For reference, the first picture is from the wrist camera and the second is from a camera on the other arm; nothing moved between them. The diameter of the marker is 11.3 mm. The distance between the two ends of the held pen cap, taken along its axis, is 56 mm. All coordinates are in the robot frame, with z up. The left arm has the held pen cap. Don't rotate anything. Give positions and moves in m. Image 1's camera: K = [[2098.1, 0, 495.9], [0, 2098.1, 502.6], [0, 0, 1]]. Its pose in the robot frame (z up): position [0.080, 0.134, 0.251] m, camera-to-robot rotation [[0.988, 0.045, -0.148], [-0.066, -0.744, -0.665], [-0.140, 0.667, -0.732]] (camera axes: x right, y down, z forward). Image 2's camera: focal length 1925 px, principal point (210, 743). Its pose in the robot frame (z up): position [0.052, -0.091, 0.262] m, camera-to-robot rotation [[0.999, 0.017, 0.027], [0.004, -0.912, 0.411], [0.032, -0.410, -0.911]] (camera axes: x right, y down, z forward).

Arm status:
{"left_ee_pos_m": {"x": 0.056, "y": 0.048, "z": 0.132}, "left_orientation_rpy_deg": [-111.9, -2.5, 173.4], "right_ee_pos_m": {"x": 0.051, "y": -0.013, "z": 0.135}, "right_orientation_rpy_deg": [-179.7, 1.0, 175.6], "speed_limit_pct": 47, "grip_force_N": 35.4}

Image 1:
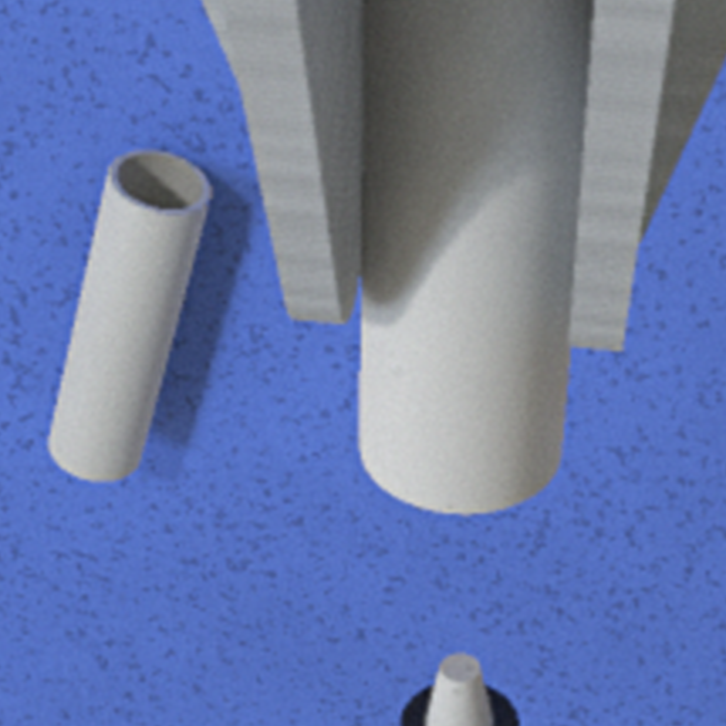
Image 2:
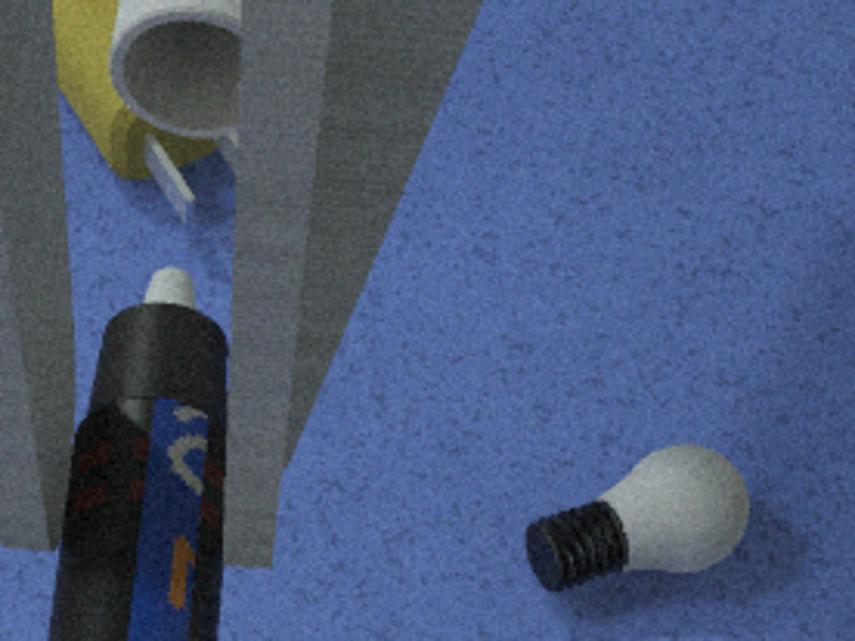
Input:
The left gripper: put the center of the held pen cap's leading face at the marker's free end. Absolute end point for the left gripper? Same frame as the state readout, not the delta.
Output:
{"x": 0.054, "y": 0.025, "z": 0.133}
